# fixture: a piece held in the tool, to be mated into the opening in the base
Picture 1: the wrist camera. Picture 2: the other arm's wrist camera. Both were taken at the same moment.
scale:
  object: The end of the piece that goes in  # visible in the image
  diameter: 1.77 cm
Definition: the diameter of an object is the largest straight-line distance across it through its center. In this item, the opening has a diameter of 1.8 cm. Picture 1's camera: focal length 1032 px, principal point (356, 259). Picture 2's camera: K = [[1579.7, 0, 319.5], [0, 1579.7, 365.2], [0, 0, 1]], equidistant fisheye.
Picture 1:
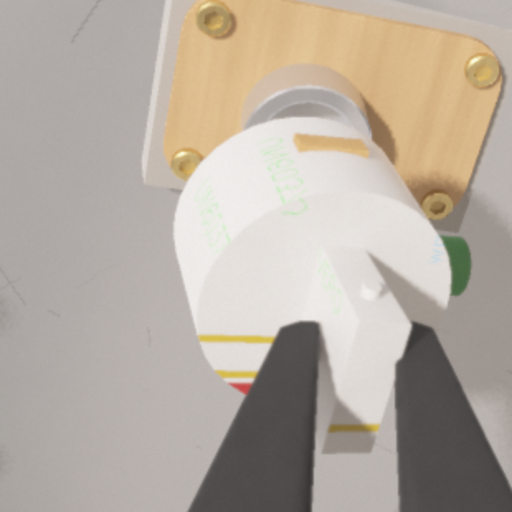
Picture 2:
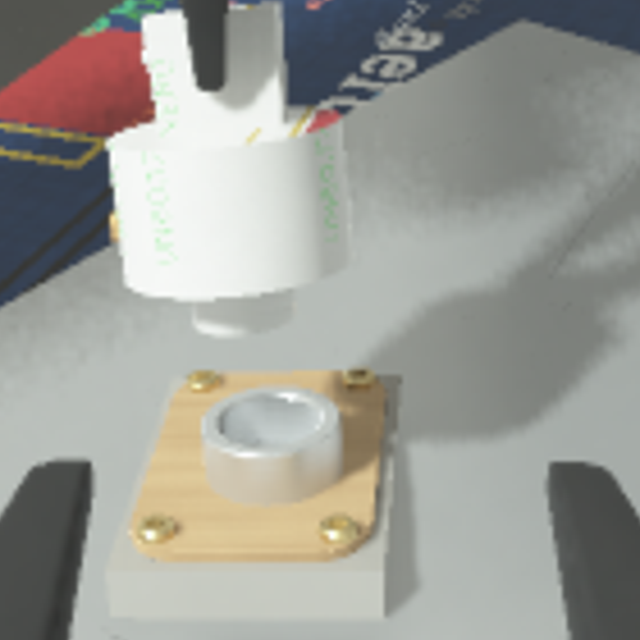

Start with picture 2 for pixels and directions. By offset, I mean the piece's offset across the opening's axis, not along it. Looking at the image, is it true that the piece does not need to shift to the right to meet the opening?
No
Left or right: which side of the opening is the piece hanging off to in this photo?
left
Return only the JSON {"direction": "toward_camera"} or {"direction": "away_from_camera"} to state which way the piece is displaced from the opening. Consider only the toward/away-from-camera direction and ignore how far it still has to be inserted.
{"direction": "toward_camera"}
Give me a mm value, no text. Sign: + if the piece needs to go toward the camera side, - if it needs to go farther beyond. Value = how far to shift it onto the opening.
-6.5
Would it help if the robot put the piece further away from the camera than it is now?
Yes
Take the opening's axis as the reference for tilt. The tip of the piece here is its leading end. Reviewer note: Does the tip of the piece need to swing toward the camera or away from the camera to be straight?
The tip needs to swing 10° away from the camera.
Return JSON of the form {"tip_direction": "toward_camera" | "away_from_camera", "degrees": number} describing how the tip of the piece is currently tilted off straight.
{"tip_direction": "toward_camera", "degrees": 10}
